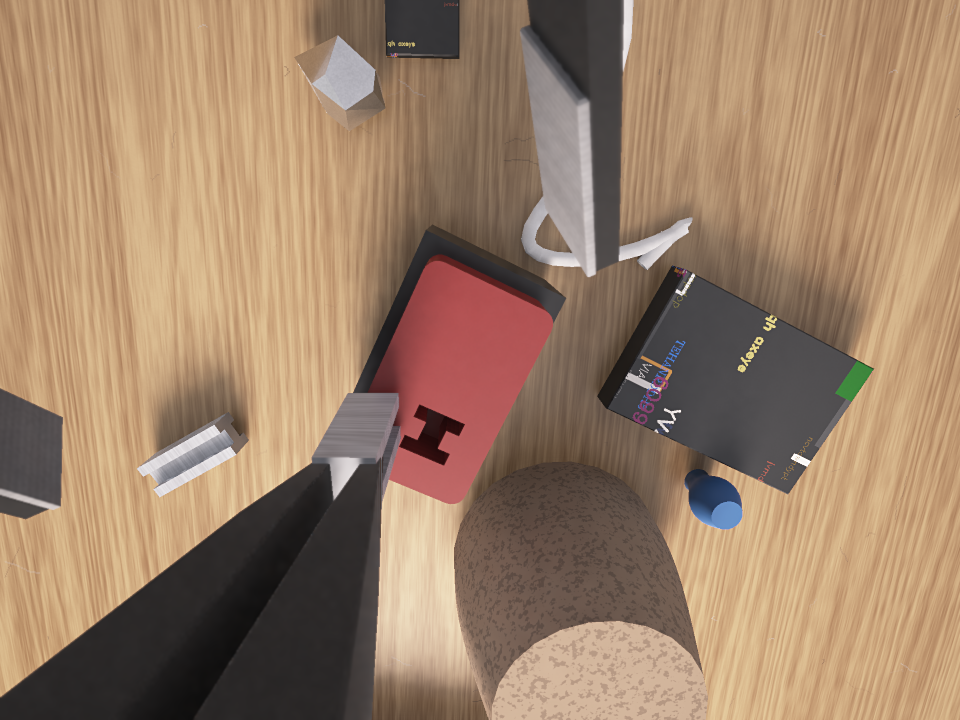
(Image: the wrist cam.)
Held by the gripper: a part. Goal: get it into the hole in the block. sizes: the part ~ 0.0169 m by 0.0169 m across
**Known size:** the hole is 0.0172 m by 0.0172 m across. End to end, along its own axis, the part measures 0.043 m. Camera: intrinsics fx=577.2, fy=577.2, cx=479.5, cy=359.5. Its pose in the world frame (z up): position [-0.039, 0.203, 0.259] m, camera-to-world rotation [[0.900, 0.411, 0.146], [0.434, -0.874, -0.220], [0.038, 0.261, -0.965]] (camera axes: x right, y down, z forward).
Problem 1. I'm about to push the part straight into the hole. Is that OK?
No. Tilt the part's tail end 5.5° toward the viewer, pivoting on its tip. Roll it 25.8° clockwise, as seen from its tail end. Shift the part 20 mm to the right and 3 mm away from the viewer. Then guide it straight in.

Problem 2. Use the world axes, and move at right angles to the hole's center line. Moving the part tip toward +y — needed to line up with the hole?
yes

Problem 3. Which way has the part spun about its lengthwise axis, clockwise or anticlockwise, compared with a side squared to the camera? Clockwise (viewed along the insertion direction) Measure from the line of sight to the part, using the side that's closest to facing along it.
anticlockwise

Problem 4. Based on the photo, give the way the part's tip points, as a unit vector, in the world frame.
[0.00, 0.10, -1.00]

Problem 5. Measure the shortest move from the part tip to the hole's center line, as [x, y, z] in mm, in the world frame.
[20.6, 1.1, 0.0]

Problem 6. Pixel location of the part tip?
[374, 415]

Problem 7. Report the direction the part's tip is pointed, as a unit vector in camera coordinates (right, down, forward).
[0.01, -0.34, 0.94]

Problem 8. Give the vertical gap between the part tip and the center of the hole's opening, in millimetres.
1 mm

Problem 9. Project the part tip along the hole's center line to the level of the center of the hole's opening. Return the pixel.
[375, 414]

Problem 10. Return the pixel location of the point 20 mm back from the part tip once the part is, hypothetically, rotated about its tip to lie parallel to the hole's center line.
[365, 439]
